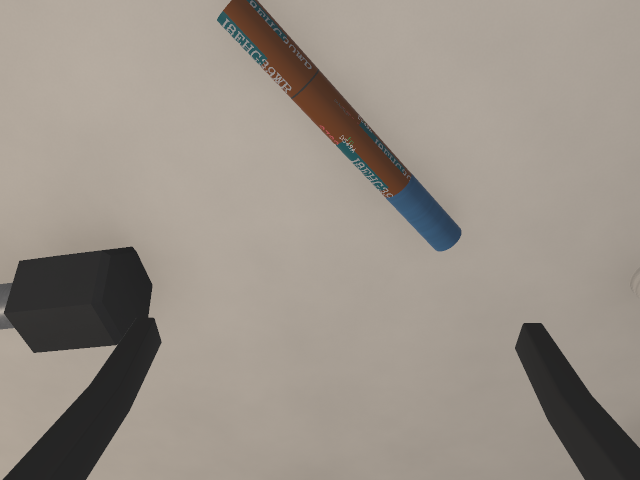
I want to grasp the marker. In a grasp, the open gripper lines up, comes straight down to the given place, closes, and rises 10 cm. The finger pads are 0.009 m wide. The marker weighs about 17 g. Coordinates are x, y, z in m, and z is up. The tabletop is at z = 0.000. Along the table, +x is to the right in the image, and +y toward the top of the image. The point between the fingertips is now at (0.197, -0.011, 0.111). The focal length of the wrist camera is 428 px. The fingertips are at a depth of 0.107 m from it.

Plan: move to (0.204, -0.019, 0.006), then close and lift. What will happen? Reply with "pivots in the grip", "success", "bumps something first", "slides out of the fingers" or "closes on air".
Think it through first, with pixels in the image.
Open fingertips: (256, 181) and (450, 181)
Their height above the table: 0.006 m
Way in: clear.
The fingers overlap it by 0.010 m from their tips.
Width at the pads: 0.025 m
Once gripped, the pads press on it head-on.
Weight: about 17 g
Center of mass: (355, 138), 0.029 m horizontally from the middle of where it's gripped
The pads can hold that.
Answer: success

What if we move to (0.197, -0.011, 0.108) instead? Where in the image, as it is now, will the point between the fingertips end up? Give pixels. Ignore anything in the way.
(335, 325)

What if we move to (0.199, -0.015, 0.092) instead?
(344, 295)
